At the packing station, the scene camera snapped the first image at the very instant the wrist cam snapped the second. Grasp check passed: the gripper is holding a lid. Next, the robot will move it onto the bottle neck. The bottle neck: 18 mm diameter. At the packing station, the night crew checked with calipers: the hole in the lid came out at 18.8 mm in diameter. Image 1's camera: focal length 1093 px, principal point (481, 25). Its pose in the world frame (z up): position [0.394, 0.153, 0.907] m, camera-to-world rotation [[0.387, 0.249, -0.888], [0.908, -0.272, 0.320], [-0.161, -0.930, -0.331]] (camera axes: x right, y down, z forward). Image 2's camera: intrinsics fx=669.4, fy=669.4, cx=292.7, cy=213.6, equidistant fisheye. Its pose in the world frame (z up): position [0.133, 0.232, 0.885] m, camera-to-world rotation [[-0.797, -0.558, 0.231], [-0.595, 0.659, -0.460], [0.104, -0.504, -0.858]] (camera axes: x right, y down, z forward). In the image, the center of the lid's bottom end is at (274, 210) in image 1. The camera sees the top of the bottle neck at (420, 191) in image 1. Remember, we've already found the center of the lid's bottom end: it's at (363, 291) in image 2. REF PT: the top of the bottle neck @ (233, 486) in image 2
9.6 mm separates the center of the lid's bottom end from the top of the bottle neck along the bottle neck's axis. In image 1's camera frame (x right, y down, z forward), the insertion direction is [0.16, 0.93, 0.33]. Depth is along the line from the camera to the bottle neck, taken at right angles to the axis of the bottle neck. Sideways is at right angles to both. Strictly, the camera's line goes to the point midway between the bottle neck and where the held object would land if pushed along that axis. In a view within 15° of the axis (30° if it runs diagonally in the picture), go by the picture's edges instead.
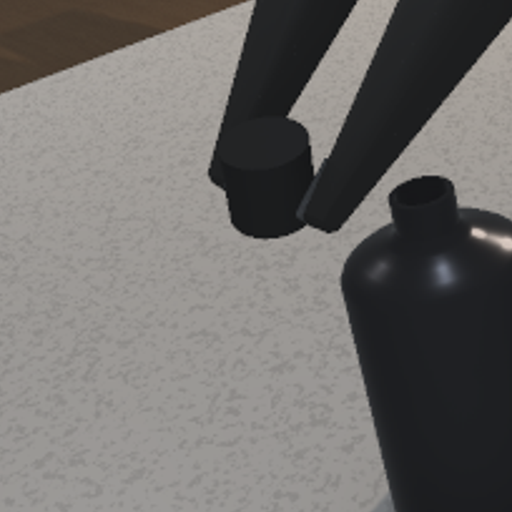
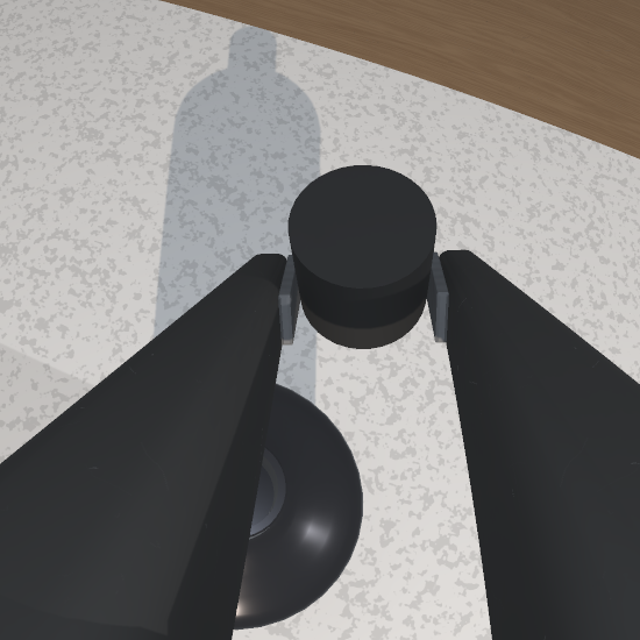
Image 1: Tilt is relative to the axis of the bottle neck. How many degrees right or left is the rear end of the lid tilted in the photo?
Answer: 5° right.

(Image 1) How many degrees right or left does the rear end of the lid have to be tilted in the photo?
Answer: 5° left.

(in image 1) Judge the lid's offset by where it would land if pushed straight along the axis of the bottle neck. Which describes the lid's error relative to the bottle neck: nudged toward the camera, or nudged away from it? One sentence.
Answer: It's nudged toward the camera.

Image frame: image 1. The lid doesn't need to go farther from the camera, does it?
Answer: Yes, it does.

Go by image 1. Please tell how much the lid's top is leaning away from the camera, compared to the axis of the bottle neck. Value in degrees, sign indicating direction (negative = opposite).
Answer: -12

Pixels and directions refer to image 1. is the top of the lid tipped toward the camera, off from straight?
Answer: yes
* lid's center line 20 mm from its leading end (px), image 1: (264, 146)
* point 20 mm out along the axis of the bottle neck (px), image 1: (407, 123)
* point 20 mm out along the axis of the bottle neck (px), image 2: (236, 469)
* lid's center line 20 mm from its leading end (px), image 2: (362, 227)
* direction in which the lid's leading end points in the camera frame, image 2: [0.10, 0.58, 0.81]
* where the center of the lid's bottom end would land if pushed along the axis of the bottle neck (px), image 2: (353, 312)
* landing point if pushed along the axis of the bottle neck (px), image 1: (283, 244)

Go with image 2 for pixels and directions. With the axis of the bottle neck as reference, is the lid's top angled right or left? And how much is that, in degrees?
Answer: left, 13 degrees
